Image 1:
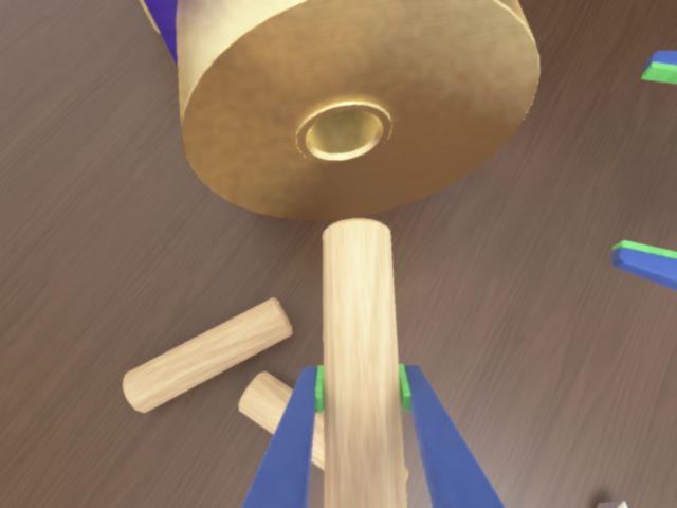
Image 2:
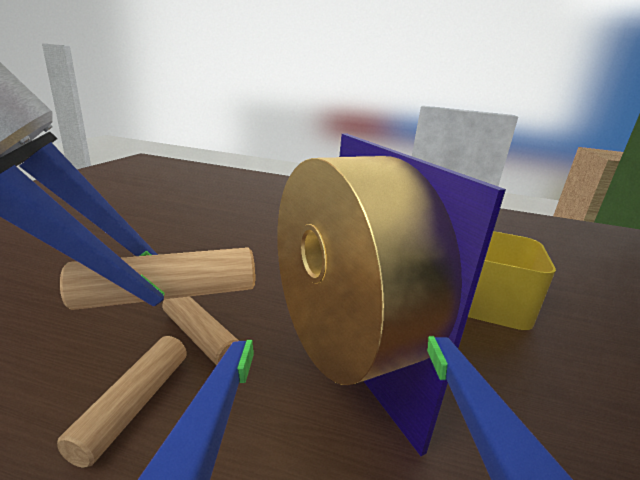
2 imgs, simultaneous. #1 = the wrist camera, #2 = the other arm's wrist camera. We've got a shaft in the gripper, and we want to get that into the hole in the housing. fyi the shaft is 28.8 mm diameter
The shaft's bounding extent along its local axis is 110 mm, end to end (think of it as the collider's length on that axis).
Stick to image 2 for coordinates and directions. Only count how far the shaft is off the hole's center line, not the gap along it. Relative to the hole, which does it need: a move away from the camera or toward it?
toward

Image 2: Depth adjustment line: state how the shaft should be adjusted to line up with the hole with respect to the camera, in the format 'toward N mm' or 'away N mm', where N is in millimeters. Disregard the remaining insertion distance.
toward 5 mm

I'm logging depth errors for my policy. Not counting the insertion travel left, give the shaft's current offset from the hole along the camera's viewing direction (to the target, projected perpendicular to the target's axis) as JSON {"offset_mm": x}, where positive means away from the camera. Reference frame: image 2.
{"offset_mm": 5}

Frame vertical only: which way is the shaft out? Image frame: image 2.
Toward the bottom

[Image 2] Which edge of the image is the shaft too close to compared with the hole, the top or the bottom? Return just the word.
bottom

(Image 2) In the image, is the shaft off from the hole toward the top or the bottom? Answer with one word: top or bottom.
bottom

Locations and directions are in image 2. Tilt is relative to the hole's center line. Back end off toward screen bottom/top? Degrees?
Toward screen top, 3°

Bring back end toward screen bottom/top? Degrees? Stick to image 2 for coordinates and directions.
Toward screen bottom, 3°

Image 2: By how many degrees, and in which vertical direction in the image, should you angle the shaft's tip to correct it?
3° up

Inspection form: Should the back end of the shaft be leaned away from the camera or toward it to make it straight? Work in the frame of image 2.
The back end should be leaned 8° toward the camera.

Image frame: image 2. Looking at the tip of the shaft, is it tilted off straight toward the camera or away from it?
Toward

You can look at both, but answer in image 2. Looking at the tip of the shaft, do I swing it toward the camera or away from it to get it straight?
Away
